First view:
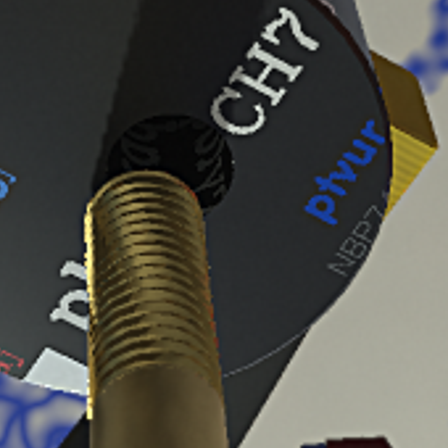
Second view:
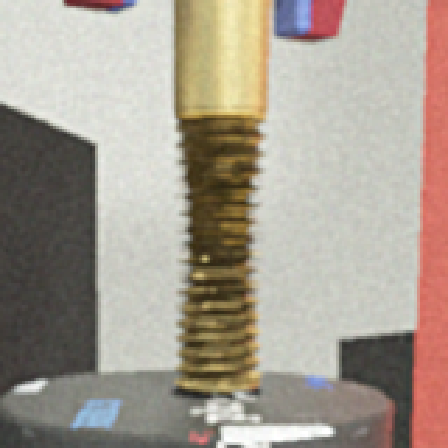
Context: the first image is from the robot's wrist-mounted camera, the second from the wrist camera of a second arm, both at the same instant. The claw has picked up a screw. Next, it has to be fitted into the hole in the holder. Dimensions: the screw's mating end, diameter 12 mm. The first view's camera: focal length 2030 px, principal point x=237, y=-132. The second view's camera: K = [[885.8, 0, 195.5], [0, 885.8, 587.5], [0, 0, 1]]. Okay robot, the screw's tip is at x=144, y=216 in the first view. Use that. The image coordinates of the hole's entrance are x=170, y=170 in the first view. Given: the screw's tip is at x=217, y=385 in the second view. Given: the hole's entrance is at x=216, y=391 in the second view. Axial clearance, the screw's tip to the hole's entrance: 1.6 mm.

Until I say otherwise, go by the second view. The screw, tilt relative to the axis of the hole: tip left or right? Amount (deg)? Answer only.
0.0 degrees
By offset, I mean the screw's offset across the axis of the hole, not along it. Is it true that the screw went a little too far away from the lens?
No
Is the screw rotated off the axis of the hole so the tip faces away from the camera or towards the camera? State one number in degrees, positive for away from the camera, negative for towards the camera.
0.0
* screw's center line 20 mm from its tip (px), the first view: x=151, y=333
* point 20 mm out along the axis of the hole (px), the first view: x=180, y=282
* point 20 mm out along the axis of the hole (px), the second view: x=217, y=240
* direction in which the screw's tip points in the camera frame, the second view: [0.00, 0.93, 0.37]
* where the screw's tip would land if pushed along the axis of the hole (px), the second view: x=217, y=397
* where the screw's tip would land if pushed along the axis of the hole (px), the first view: x=143, y=208
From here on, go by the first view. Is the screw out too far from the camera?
Yes
